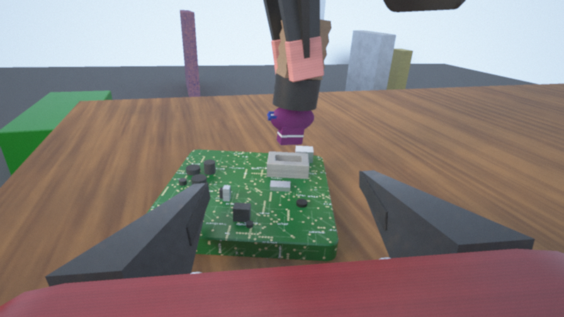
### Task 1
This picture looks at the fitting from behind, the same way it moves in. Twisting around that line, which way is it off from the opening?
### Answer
Counterclockwise.
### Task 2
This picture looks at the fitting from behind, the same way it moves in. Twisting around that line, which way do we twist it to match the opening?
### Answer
Clockwise.
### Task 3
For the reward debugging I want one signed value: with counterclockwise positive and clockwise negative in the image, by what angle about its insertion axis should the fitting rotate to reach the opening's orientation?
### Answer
-23°
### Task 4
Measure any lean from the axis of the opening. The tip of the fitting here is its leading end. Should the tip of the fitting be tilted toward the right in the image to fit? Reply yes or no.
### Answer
yes
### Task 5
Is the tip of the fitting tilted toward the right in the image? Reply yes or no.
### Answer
no
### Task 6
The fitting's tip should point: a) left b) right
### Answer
b
